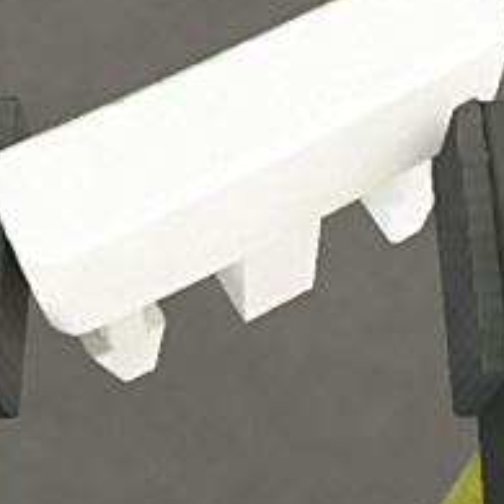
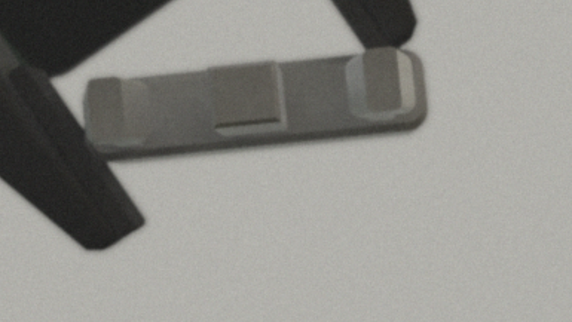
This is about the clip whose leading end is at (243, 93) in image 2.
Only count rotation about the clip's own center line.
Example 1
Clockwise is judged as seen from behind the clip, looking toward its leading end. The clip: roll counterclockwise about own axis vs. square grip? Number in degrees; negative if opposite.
+29

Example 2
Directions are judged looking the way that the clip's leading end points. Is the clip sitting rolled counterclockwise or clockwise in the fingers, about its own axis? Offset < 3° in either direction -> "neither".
Counterclockwise

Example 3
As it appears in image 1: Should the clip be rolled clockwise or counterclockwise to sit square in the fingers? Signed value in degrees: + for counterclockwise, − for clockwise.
-29

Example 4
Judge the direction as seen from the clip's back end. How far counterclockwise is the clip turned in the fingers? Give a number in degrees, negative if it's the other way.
+29
